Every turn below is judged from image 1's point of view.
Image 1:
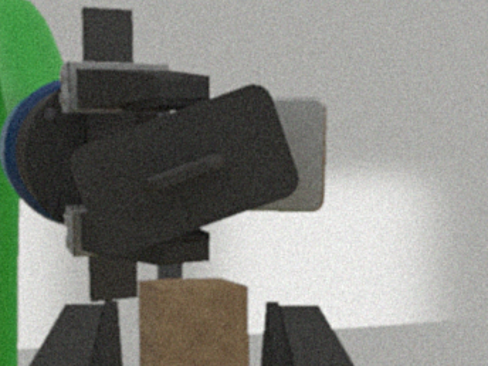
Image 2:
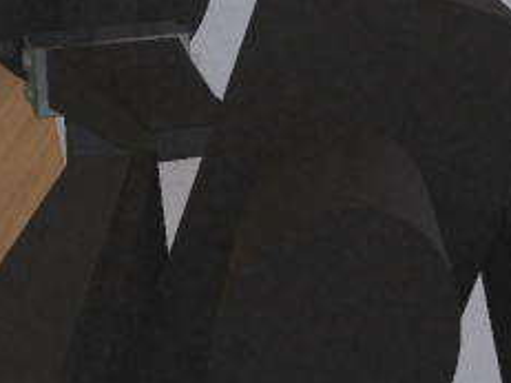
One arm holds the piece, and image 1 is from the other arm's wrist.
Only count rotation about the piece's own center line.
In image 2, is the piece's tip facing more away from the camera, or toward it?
away
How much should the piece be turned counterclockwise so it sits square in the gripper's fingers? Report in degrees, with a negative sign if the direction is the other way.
-19
